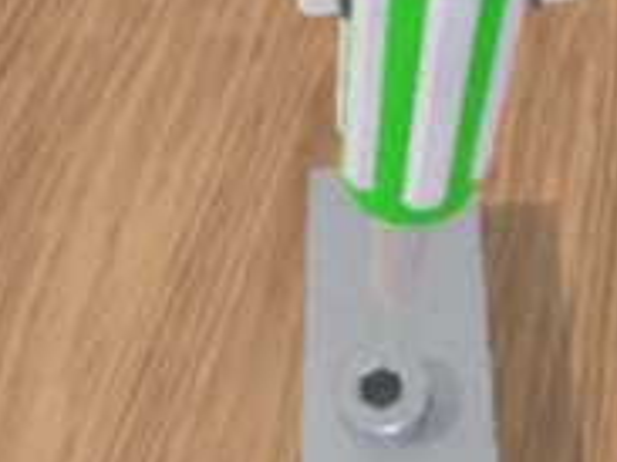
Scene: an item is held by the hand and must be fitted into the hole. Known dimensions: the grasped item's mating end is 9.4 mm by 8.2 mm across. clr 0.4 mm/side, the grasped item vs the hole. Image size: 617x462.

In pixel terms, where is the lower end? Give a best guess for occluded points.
(393, 293)

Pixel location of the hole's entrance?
(381, 385)

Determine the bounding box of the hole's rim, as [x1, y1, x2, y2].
[360, 364, 402, 406]

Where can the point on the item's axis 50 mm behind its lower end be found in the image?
(413, 138)

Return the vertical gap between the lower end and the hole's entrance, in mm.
33.7 mm

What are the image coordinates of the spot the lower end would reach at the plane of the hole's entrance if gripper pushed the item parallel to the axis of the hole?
(404, 372)

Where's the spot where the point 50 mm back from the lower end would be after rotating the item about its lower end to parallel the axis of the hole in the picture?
(370, 131)

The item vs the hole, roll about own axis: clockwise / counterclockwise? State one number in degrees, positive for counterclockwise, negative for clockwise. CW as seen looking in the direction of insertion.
0

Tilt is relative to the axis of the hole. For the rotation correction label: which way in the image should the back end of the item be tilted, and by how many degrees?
Left, 7°

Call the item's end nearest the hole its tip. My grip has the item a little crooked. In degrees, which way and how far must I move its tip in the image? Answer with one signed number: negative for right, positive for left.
-7°

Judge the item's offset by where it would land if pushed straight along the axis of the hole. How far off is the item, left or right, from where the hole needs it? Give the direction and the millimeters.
5.4 mm right

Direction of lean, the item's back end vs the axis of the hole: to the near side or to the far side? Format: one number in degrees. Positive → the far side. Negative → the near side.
-3

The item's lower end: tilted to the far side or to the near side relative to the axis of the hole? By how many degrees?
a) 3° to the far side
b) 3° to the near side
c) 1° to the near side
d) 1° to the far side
a

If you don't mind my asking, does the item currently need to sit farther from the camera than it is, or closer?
closer

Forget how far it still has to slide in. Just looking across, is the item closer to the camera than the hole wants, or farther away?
farther away
